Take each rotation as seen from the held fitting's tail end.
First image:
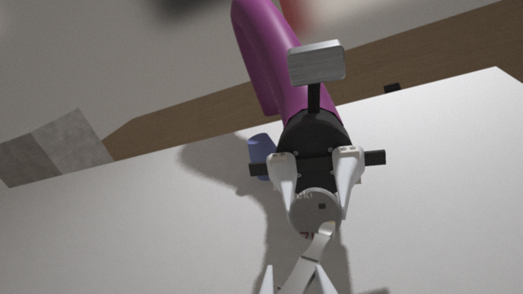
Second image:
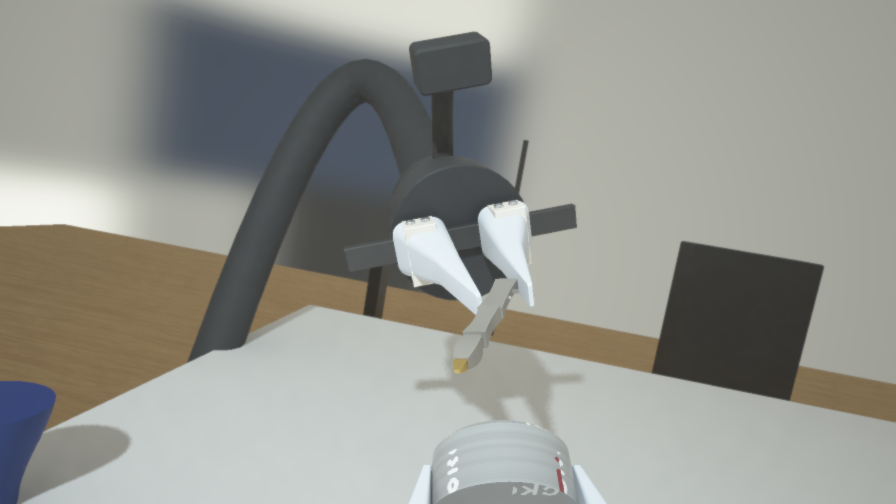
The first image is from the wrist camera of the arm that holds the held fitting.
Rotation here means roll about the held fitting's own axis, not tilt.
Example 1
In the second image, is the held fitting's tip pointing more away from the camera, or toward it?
Toward
